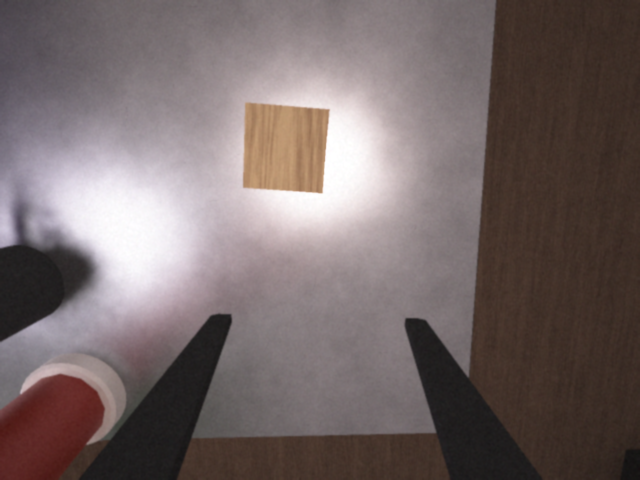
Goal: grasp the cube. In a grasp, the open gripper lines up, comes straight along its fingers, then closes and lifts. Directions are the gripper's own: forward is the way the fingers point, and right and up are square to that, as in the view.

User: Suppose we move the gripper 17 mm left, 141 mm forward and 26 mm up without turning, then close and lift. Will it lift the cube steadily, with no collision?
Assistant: No.

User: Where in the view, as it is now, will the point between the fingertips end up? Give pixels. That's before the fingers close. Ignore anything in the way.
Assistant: (298, 160)

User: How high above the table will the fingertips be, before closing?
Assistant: 44 mm
